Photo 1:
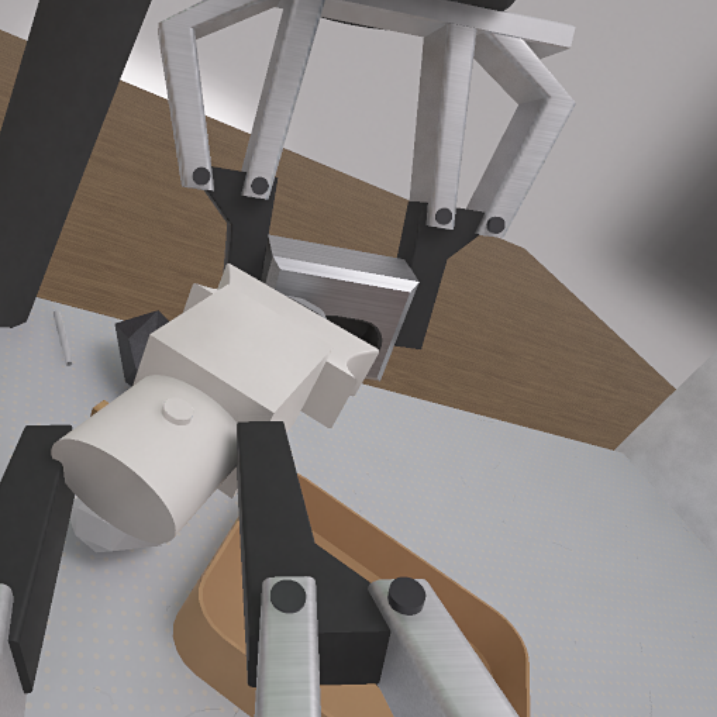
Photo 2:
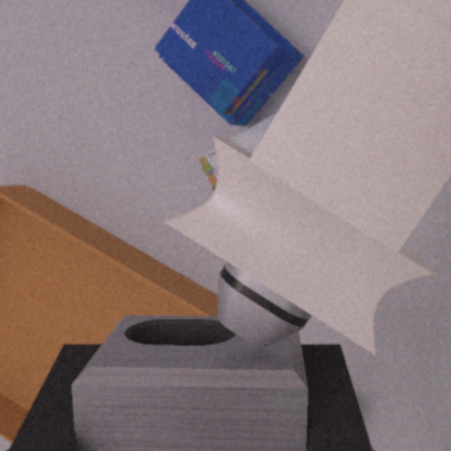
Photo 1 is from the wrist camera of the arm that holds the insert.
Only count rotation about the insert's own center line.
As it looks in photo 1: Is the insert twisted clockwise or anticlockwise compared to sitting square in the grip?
Clockwise
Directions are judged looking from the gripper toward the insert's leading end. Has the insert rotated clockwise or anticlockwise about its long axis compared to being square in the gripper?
Clockwise
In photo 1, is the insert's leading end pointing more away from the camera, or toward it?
Away
